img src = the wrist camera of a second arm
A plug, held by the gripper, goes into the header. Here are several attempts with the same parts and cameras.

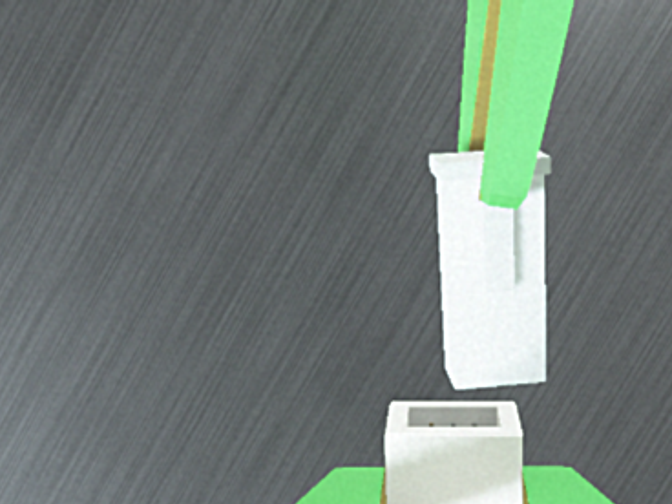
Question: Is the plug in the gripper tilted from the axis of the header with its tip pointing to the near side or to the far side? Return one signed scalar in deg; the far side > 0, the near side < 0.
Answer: +3.5
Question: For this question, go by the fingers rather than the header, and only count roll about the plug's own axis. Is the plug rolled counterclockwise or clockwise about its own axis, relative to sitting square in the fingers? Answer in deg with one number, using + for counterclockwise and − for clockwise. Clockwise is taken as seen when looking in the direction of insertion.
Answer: -0.1
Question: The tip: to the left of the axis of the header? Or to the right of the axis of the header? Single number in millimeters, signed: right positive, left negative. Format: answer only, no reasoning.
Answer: +5.5

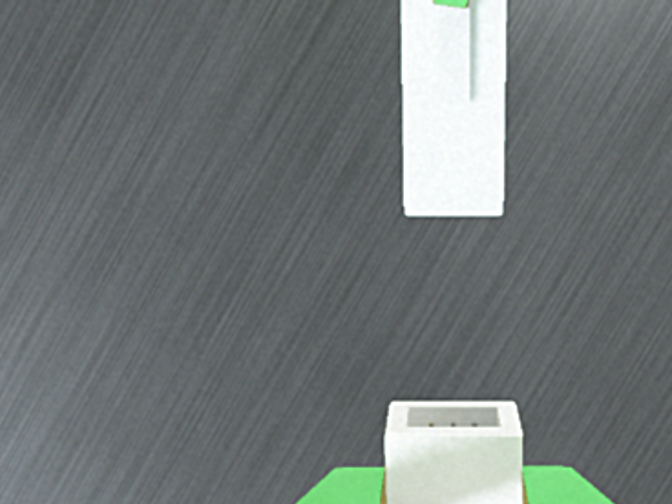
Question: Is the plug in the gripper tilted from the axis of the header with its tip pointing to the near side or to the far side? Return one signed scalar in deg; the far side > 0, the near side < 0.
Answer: 0.0
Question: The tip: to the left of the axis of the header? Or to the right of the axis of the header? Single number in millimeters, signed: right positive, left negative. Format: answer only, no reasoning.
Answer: 0.0

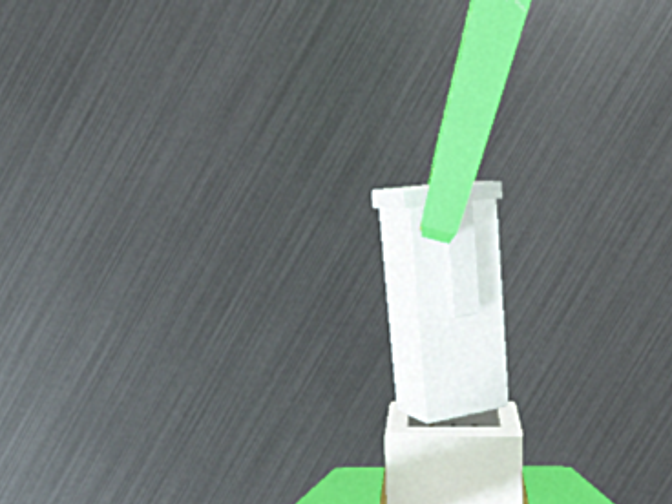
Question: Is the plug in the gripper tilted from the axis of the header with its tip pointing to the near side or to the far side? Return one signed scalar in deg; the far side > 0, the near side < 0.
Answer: -2.9
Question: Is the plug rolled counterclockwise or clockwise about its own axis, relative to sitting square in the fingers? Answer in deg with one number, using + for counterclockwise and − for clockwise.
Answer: +28.0
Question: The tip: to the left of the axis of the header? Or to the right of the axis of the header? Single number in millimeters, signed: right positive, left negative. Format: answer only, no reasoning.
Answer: -0.1

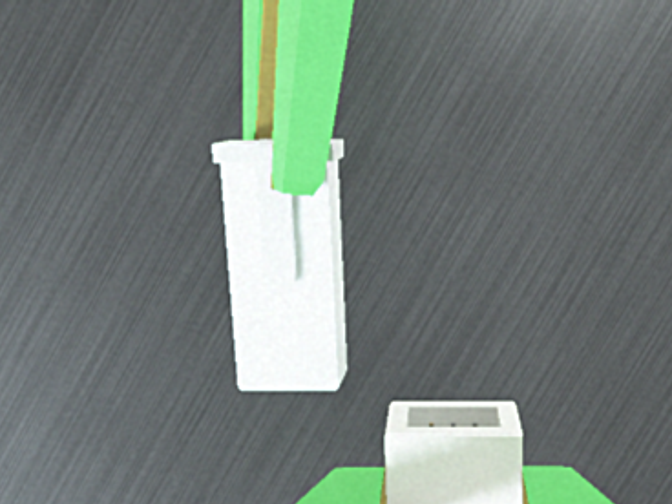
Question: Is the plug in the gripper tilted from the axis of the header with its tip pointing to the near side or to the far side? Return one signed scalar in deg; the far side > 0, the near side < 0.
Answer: -0.3
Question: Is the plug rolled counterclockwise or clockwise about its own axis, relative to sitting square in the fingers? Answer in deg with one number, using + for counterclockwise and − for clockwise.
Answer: -21.3
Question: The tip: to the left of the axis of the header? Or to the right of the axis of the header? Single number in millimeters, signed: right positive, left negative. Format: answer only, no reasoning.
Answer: -20.5

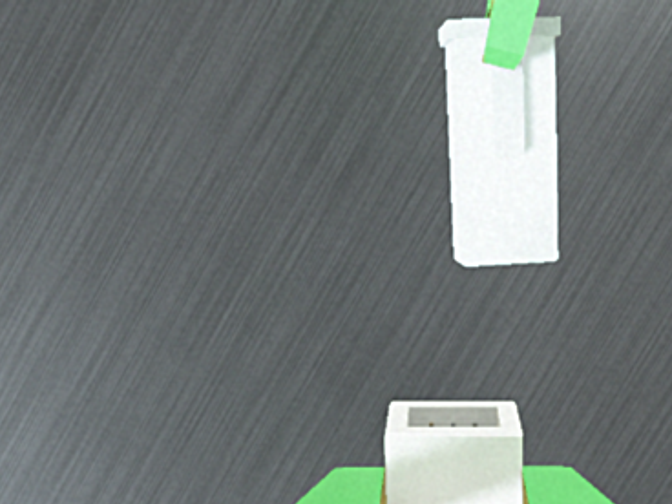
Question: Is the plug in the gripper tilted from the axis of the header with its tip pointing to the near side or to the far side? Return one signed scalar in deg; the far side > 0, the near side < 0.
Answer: -3.8
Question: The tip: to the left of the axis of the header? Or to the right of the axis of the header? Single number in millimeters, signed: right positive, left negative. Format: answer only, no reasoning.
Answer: +6.7

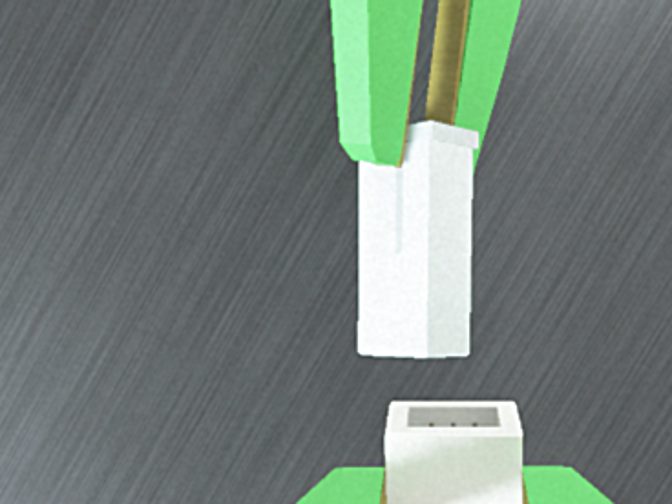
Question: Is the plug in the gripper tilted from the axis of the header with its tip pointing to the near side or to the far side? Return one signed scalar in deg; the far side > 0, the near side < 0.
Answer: -12.7
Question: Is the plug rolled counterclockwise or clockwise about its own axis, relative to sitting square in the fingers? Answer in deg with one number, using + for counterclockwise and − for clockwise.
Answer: -12.2
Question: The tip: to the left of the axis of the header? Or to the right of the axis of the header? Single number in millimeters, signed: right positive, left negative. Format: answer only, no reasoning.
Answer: -5.3

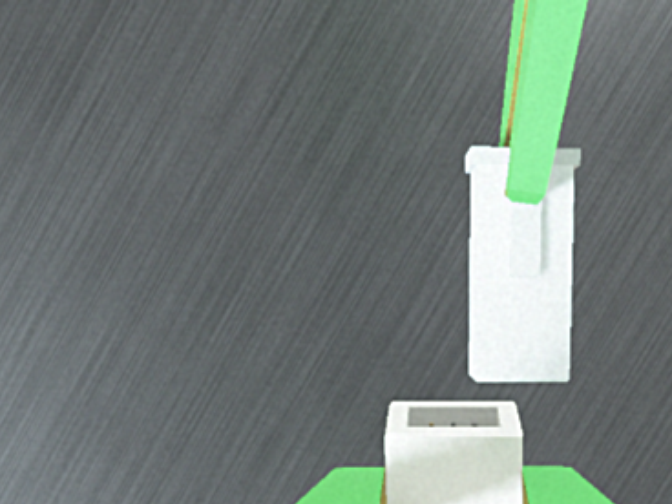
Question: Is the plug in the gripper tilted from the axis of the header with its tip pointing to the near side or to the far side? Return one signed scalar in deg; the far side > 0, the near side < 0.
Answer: -11.1
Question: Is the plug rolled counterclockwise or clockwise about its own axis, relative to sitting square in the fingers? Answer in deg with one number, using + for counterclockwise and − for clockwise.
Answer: +3.1
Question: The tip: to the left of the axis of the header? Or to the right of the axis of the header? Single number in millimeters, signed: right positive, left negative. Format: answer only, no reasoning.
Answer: +8.5

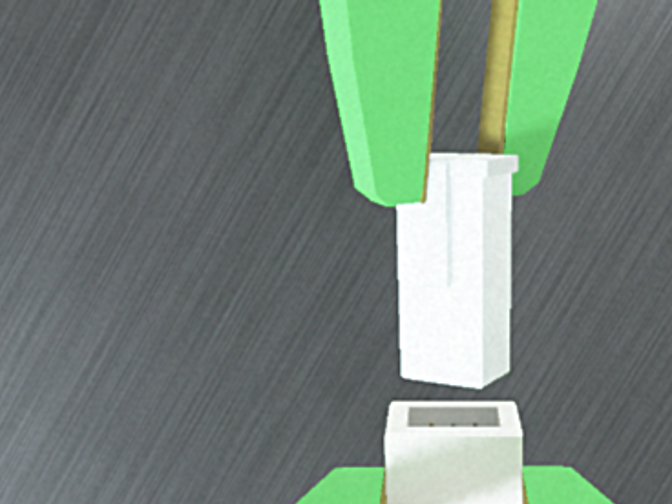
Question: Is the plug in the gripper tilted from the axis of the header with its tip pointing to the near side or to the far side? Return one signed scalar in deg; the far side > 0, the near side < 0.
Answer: +0.3
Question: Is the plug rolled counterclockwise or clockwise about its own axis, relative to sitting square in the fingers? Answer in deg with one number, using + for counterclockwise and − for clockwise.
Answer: +22.1
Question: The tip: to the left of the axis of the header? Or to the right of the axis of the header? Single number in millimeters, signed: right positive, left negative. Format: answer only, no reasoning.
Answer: +0.4
